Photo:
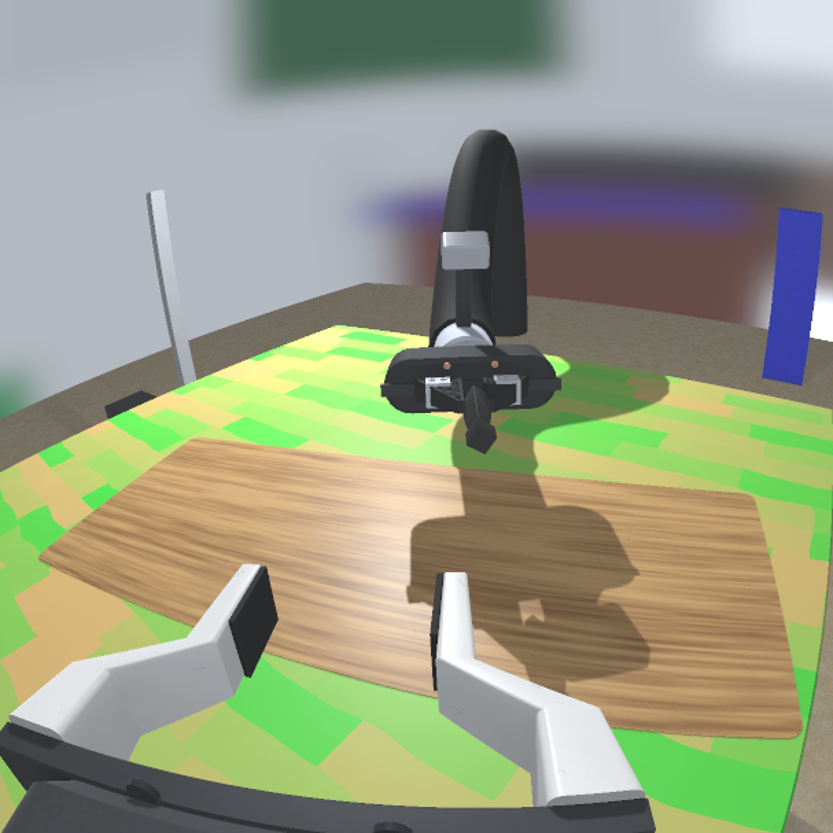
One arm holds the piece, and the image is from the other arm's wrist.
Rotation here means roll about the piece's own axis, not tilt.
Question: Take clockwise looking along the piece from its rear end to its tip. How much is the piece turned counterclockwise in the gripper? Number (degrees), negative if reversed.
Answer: 32
